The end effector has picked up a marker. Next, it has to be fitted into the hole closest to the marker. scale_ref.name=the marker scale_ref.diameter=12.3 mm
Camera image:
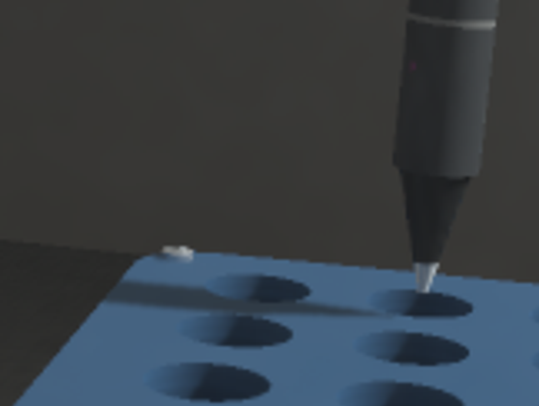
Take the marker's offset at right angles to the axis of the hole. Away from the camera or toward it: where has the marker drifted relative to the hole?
Toward it
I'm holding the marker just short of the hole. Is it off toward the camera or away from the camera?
It's off toward the camera.
